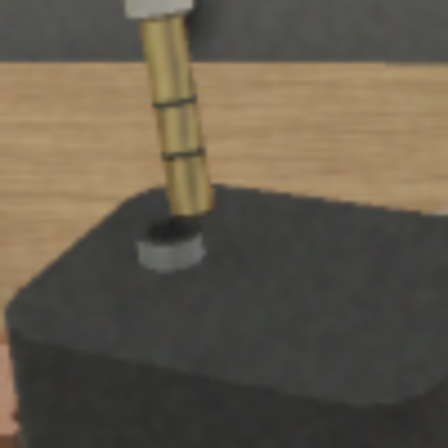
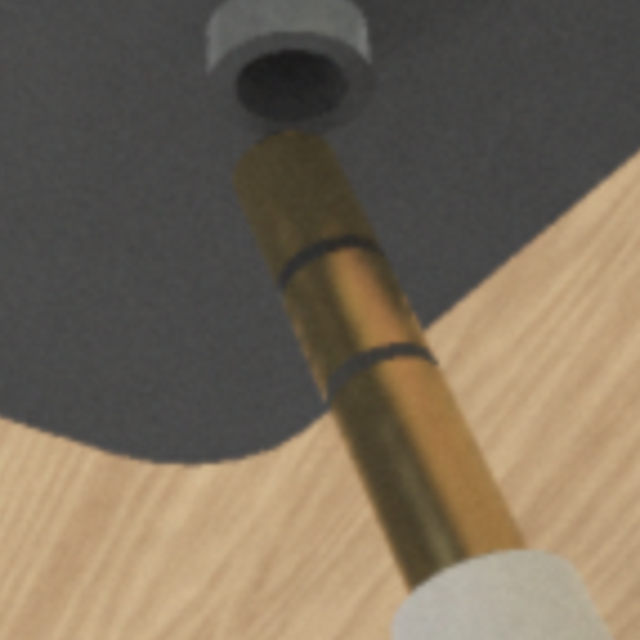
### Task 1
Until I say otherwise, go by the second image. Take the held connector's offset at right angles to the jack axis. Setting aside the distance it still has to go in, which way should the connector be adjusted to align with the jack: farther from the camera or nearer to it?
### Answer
Nearer
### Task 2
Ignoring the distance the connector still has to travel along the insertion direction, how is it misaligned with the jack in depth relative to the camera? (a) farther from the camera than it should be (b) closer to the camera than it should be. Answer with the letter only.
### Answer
a
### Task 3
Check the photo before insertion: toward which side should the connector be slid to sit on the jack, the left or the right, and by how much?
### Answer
The right, 1.1 mm
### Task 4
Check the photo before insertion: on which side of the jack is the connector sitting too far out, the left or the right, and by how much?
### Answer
The left, 1.1 mm
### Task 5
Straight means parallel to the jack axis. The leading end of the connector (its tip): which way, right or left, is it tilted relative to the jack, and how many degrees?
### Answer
Left, 15°
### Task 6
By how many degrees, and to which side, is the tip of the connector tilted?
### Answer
15° to the left
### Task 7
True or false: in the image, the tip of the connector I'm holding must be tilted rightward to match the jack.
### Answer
True
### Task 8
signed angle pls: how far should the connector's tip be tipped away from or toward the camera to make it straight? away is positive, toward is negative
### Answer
-2°
